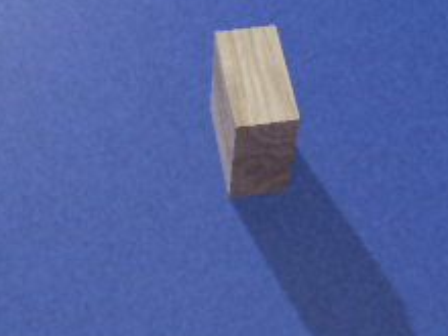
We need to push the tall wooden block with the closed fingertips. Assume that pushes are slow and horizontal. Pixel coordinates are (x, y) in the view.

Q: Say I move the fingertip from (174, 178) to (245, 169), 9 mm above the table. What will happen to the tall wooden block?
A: It slides, and turns counterclockwise by about 30° (seen from above).
